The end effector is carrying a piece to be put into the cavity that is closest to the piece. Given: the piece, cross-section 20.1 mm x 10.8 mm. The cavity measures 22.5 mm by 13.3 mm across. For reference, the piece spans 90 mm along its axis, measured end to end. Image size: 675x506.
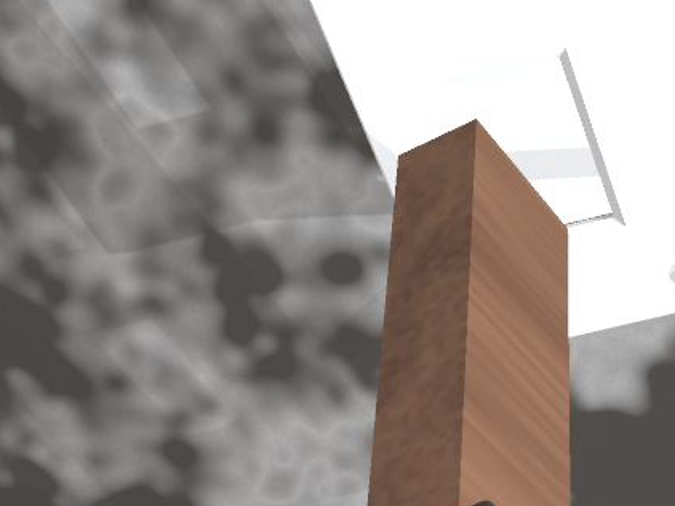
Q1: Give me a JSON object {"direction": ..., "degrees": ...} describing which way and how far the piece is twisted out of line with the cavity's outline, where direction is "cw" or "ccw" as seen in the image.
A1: {"direction": "ccw", "degrees": 13}

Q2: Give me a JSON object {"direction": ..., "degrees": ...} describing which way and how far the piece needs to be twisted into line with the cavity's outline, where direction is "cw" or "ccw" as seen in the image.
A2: {"direction": "cw", "degrees": 13}

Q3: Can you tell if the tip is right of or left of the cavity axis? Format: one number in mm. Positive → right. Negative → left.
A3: -5

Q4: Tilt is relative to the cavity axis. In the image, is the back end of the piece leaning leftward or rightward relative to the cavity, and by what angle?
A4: Rightward, 8°

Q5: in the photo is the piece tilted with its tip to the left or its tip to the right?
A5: left

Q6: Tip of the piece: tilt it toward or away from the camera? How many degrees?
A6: Away, 14°

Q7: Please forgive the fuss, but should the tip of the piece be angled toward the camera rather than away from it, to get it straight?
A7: No

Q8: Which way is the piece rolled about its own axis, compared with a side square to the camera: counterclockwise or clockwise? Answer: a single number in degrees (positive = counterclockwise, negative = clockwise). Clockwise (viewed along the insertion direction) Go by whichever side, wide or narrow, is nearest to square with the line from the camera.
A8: 35

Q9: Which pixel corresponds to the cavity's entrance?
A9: [536, 156]

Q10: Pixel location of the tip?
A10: [485, 189]

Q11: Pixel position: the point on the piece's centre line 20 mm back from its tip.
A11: [480, 310]

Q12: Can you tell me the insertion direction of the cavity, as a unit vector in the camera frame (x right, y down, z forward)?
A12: [0.01, -0.58, 0.81]

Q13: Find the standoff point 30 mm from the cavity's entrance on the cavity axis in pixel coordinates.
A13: [510, 274]

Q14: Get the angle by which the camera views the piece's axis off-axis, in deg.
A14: 42

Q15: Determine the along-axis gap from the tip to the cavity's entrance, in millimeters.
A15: 12

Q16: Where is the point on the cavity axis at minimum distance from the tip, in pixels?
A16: [526, 199]

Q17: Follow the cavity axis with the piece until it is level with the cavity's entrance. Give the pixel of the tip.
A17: [497, 146]
